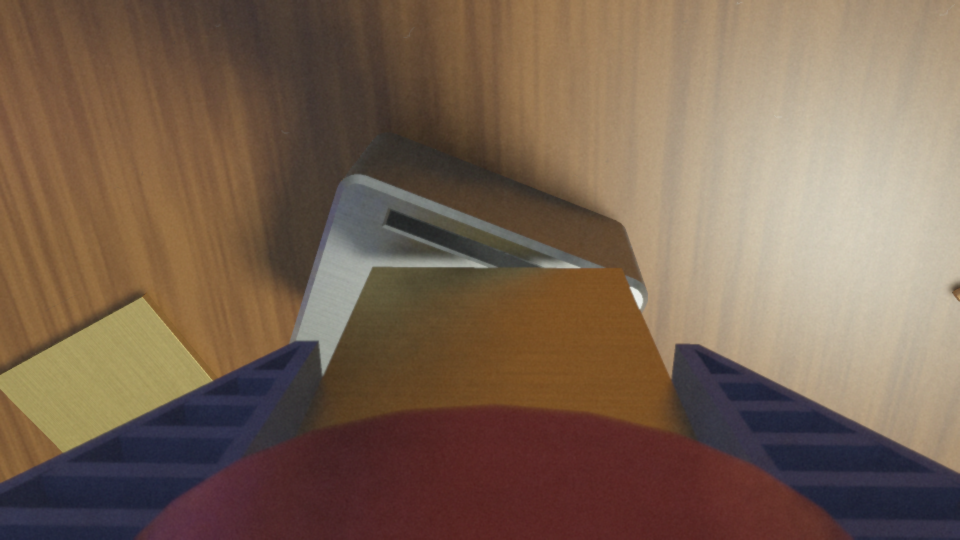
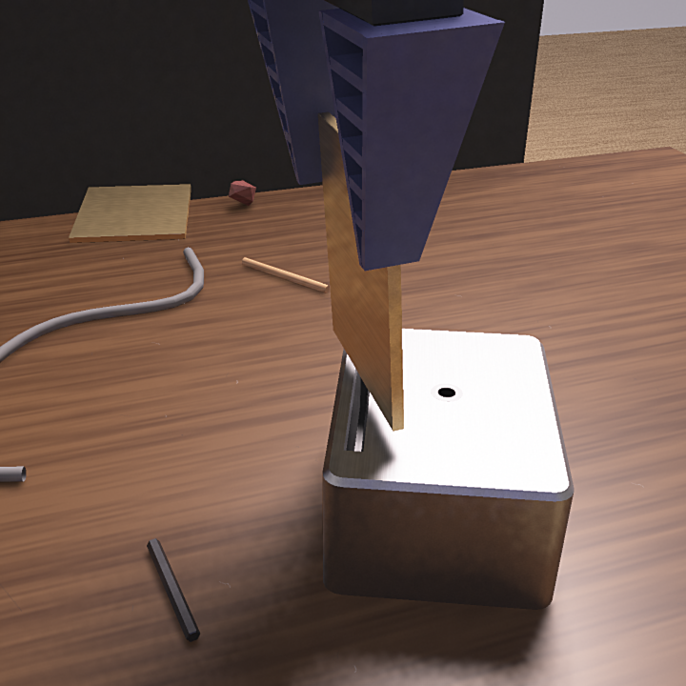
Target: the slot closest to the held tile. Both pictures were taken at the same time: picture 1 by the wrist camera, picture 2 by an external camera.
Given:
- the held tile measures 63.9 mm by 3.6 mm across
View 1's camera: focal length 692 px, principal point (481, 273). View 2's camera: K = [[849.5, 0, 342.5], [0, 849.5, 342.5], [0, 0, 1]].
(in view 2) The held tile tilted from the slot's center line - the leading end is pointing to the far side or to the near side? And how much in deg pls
near side, 1 deg
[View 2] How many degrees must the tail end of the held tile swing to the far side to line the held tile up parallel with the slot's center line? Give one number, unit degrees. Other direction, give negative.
-1
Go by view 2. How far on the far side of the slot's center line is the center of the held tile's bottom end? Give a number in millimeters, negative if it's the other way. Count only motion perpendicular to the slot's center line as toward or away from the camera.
-1.2
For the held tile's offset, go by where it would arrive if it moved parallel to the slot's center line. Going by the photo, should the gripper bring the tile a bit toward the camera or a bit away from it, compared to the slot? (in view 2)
A bit away from the camera, 1.2 mm.
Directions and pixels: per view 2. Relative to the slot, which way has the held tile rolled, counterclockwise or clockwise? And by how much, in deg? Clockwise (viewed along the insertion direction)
counterclockwise, 21 deg
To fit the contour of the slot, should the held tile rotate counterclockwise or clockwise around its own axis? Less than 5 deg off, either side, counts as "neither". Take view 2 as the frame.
clockwise
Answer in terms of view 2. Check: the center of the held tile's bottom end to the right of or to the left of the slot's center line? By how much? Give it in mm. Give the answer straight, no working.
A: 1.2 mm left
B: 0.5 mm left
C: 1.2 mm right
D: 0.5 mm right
C
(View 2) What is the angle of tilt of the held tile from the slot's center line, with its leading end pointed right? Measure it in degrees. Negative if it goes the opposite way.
4
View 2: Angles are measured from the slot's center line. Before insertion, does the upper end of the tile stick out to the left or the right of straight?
left
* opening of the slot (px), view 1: (502, 262)
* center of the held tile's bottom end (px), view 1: (496, 273)
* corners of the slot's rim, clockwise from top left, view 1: (389, 211), (617, 297), (610, 310), (384, 225)
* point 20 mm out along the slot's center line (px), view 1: (500, 297)
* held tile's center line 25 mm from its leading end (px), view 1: (496, 315)
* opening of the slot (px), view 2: (361, 387)
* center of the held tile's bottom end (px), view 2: (365, 375)
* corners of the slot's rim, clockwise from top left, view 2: (361, 336), (374, 337), (361, 449), (346, 448)
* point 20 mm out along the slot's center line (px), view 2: (362, 334)
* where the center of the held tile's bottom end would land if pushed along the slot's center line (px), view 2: (365, 389)
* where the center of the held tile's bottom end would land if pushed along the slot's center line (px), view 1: (497, 264)
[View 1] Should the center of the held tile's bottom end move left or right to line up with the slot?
right
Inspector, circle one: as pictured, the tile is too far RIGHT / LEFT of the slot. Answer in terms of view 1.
Left
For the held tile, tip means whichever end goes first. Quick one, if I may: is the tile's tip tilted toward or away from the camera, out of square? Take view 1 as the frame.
Away
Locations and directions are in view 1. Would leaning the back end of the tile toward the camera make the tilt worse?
Yes
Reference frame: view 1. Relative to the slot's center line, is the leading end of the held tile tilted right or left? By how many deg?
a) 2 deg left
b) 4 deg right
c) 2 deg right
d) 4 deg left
a
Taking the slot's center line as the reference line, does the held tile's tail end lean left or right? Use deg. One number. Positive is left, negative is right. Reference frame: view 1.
-2
